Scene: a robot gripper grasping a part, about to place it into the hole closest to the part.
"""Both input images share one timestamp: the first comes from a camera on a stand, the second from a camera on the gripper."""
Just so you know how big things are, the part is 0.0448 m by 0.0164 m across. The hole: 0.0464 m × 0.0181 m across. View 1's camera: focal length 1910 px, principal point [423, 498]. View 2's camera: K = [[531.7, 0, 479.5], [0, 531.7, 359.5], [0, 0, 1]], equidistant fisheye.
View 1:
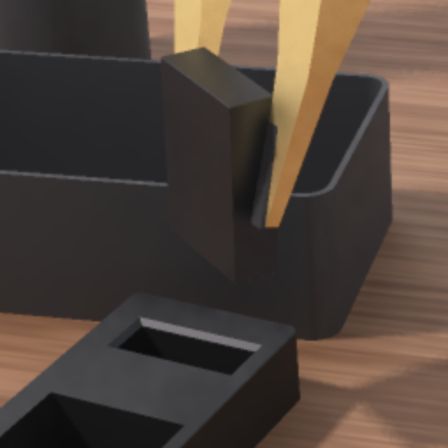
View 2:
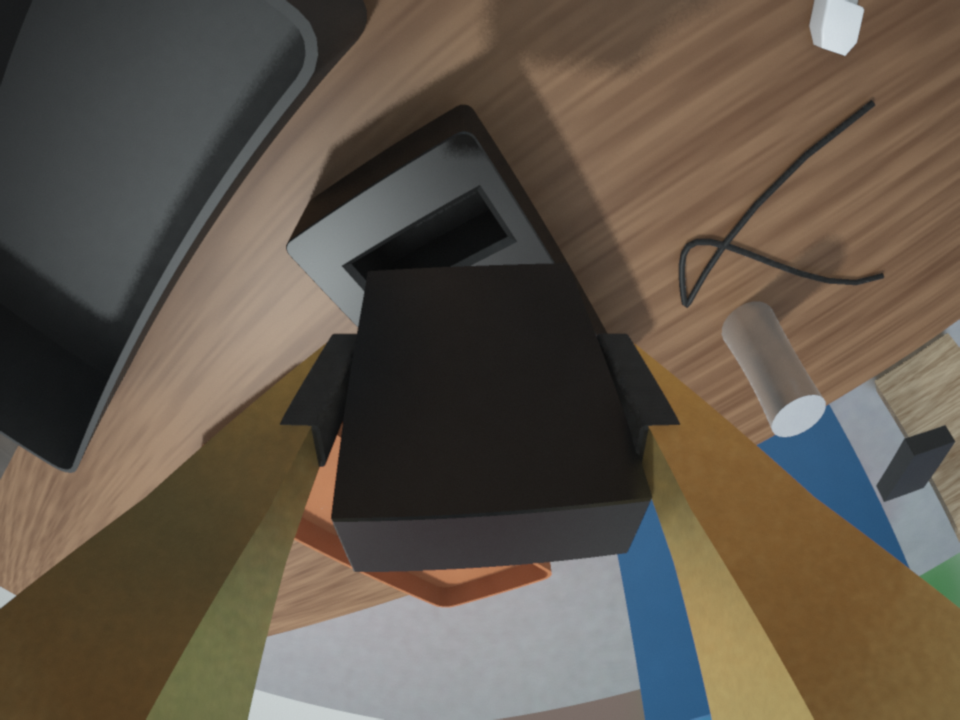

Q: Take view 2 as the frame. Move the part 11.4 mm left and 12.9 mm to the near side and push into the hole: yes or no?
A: No. That move goes the wrong way. Swing the part's tail end 2° left, pivoting on its leading end. Roll it 31° counterclockwise, as seen from its tail end. Move the part 11.4 mm left and 12.9 mm to the far side. Then push it straight in.
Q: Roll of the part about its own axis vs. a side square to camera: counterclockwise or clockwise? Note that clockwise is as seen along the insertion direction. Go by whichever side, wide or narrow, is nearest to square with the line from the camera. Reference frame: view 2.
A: clockwise
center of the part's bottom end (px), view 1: [223, 250]
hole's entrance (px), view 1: [184, 345]
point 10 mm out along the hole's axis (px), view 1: [182, 320]
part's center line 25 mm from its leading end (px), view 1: [220, 183]
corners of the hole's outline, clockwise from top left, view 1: [114, 344], [141, 320], [254, 346], [229, 371]
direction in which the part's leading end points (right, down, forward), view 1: [-0.03, 0.80, 0.59]
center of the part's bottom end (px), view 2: [469, 295]
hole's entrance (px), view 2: [427, 253]
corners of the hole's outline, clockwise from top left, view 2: [350, 267], [477, 193], [508, 239], [384, 305]
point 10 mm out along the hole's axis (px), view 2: [425, 271]
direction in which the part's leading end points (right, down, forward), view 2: [-0.07, -0.66, 0.75]
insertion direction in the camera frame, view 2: [-0.03, -0.68, 0.73]
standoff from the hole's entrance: 39.2 mm
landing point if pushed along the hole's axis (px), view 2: [467, 217]
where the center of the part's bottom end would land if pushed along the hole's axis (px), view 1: [231, 349]
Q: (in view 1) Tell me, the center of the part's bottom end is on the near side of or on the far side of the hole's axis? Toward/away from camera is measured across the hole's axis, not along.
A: near side
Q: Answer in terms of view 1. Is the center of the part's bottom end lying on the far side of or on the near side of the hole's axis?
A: near side
